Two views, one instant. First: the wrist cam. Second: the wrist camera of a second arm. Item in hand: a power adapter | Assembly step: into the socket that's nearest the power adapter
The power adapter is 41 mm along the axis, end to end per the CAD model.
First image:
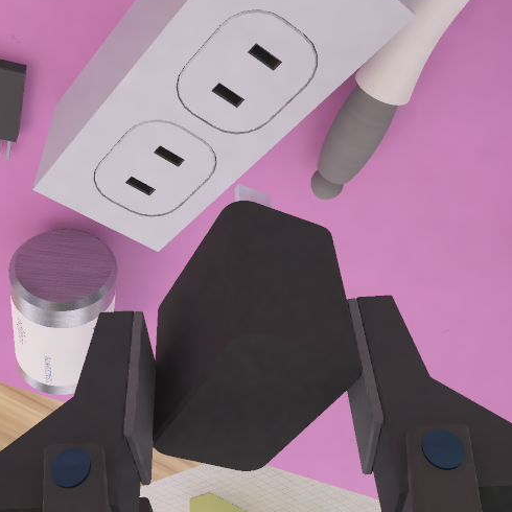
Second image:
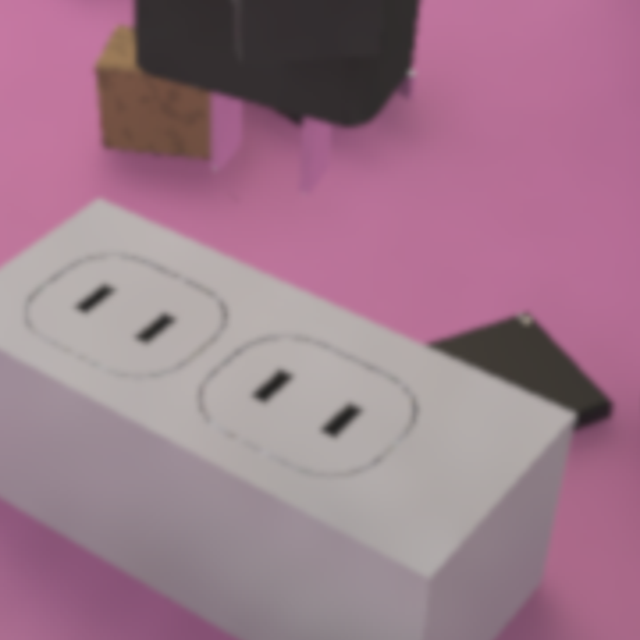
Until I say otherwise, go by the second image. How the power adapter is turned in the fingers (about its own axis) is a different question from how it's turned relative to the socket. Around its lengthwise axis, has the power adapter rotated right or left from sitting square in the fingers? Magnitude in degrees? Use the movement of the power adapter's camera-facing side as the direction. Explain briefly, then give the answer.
Across its tip, its midline runs from (220, 156) to (318, 184)
Square in the fingers, that would run from (215, 172) to (322, 168)
So it's rolled about 30° left
=> 30° left
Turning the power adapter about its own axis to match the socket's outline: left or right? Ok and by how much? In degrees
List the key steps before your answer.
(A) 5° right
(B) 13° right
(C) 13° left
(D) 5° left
Across its tip, its midline runs from (220, 156) to (318, 184)
Matched to the socket, that would run from (226, 151) to (312, 190)
So it's rolled about 13° right
=> C
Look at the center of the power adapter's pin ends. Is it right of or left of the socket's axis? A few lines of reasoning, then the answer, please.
Tip at (269, 170), socket at (307, 402)
Gap along the axis ≈ 38.2 mm
Pushed straight in, it lands at (269, 386)
Its miss has a component of 37.5 px left
Scale that way ≈ 6.66 px/mm
Offset = 37.5 / 6.66 = 5.6 mm
=> Left
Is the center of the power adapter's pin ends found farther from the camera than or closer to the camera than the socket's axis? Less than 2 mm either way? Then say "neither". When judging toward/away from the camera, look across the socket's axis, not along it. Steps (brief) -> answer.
The second image: tip at (269, 170), socket at (307, 402)
The first image: tip at (236, 214), socket at (246, 76)
Let g be the gap along the axis, d the offset away from the second image's camera, and s the offset to the right in the second image
s ≈ -5.6 mm
In the second image it looks 30.6 mm out along the axis: 0.74 g + 0.67 d + 0.01 s = 30.6
In the first image it looks -4.6 mm across the axis (right is positive): -0.99 d + 0.17 s = -4.6
Solving: g = 38.1 mm, d = 3.7 mm
=> Farther
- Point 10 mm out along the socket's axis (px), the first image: (248, 102)
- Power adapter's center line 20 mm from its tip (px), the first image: (242, 297)
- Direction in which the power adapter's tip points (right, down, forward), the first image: [-0.02, -0.65, 0.76]
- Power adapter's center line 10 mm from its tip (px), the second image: (272, 103)
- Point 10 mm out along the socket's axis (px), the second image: (308, 351)
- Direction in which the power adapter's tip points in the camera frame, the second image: [-0.02, 0.69, 0.72]
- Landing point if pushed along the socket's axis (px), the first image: (228, 97)
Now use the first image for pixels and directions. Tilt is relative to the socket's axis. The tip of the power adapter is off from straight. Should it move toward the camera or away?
toward
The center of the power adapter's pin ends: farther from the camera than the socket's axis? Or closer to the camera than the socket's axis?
Farther
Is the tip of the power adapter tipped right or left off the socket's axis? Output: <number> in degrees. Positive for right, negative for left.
0
